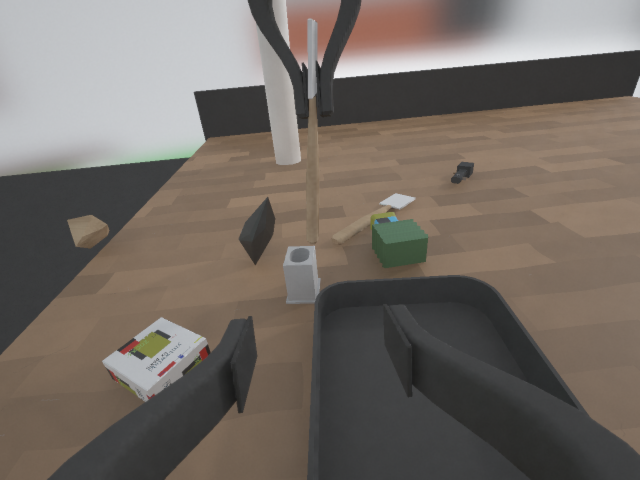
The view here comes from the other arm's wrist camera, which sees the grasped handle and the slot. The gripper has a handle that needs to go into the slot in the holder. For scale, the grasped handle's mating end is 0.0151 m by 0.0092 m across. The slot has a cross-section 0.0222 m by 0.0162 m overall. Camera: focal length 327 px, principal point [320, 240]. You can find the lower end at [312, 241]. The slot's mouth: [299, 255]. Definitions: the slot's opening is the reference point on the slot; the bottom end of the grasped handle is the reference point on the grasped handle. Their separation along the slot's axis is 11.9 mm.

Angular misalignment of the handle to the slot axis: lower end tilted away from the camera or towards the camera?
away
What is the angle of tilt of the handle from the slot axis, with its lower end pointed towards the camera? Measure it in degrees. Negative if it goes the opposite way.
-2
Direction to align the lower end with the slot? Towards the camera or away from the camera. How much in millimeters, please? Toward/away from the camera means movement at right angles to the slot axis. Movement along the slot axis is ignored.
2 mm away
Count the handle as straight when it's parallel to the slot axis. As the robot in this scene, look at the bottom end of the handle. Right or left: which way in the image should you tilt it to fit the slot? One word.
right
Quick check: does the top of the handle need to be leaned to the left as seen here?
Yes.
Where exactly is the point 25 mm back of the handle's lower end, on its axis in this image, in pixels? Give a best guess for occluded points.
[312, 213]
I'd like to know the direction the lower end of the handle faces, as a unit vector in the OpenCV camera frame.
[-0.01, 0.86, 0.51]
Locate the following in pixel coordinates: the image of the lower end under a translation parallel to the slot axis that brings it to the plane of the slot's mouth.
[314, 254]
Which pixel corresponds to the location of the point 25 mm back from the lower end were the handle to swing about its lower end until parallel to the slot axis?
[309, 213]
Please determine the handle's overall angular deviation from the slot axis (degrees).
5
